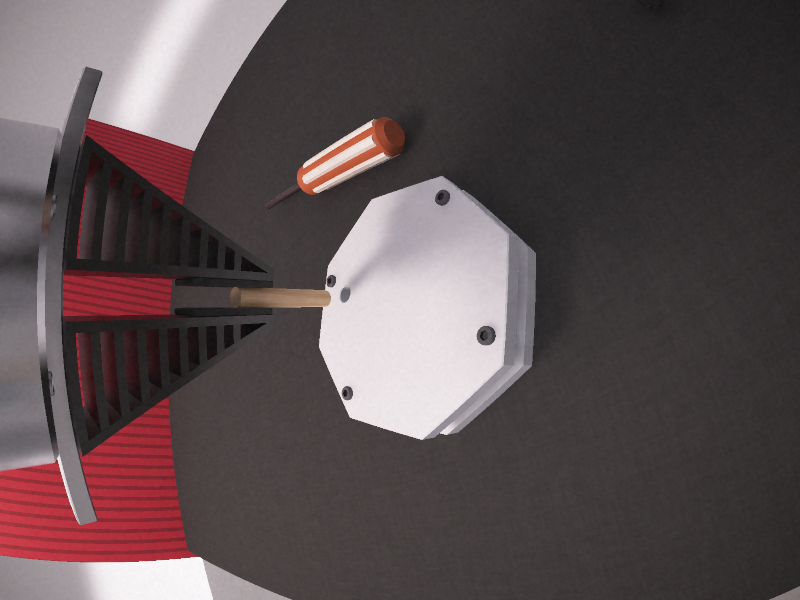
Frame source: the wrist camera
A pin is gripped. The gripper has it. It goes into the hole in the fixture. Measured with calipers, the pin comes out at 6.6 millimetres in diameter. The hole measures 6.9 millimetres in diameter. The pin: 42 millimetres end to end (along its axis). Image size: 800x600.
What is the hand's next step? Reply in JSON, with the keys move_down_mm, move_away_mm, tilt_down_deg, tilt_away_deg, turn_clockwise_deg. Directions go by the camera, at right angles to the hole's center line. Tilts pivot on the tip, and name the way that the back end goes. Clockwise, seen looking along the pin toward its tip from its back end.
{"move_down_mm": -3.4, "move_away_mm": -1.0, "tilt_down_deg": -7, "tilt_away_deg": 15, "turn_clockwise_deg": 0}
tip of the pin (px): x=324, y=298
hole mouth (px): x=344, y=293
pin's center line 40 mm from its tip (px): x=241, y=297
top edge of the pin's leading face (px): x=325, y=290
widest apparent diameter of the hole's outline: 17 px
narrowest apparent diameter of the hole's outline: 10 px
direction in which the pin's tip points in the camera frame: [0.51, 0.00, 0.86]
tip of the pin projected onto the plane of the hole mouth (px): x=341, y=301
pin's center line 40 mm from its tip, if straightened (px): x=230, y=279
